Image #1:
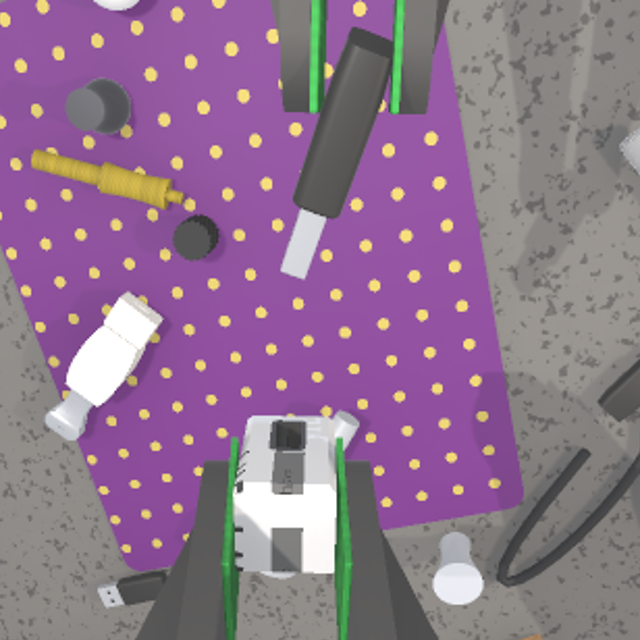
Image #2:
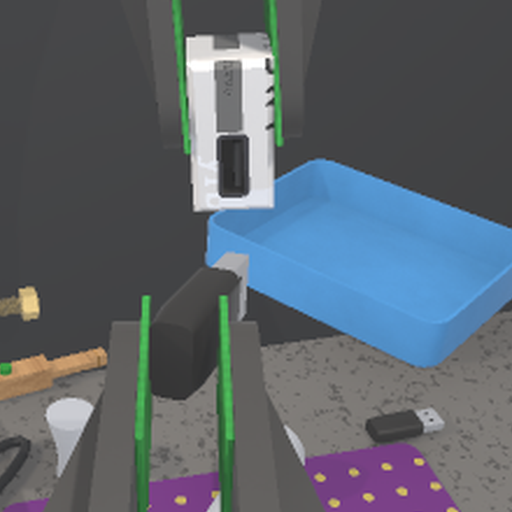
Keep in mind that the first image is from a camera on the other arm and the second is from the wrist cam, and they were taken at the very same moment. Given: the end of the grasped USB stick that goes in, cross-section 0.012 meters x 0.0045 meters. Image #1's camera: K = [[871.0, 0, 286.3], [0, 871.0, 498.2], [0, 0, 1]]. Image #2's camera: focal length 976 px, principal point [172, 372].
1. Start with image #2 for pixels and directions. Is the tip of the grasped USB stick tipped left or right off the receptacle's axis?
right
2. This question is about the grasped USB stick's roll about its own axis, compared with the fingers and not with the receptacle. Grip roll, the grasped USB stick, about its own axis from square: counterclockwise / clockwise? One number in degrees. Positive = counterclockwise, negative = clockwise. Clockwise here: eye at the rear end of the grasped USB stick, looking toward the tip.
-2
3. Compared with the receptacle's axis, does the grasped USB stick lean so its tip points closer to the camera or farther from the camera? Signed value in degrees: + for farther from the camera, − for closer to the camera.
14
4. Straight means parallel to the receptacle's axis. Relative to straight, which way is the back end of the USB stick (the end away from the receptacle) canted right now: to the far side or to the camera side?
Camera side
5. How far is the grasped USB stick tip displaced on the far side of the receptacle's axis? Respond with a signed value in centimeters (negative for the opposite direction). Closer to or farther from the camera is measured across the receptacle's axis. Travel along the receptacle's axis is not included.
1.0
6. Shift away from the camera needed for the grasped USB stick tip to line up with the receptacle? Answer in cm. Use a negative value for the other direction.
-1.0
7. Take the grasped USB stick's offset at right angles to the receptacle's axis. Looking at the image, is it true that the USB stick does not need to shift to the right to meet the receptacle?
No
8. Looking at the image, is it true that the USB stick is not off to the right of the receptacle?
Yes
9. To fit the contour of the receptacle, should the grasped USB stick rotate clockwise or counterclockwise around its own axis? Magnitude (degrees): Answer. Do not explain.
counterclockwise, 3°
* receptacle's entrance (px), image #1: [288, 435]
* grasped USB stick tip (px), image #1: [295, 262]
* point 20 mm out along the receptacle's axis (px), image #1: [289, 327]
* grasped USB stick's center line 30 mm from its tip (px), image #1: [355, 91]
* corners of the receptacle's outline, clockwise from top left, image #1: [276, 422], [301, 422], [300, 448], [273, 448]
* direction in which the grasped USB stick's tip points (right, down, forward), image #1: [-0.30, 0.72, 0.62]
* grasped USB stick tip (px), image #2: [235, 283]
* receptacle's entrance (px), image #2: [233, 166]
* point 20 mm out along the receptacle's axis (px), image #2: [237, 213]
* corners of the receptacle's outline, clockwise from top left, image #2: [220, 139], [244, 137], [245, 192], [222, 194]
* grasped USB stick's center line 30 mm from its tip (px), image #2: [184, 344]
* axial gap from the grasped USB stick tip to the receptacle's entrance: 2.9 cm
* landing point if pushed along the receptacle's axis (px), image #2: [230, 209]
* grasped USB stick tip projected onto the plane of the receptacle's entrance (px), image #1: [294, 415]
